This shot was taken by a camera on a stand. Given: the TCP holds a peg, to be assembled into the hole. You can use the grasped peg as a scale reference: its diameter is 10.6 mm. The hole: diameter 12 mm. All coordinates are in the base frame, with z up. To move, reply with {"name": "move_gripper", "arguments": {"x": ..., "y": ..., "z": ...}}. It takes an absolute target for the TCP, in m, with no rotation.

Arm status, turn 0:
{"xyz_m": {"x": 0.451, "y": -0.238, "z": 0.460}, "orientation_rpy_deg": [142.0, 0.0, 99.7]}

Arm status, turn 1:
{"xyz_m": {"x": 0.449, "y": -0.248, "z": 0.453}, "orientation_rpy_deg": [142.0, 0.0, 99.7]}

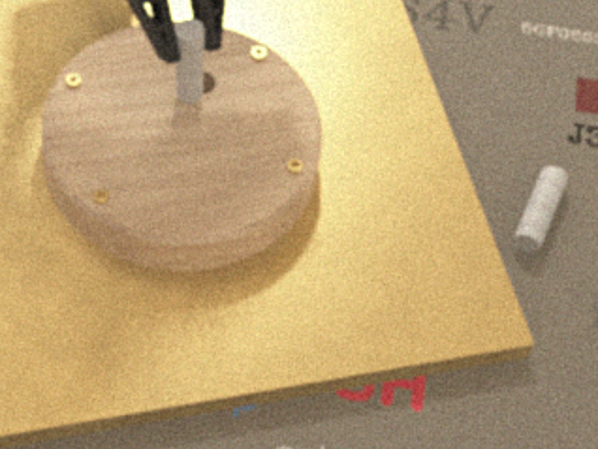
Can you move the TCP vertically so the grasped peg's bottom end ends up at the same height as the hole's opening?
{"name": "move_gripper", "arguments": {"x": 0.449, "y": -0.248, "z": 0.449}}
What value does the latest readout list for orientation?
[142.0, 0.0, 99.7]
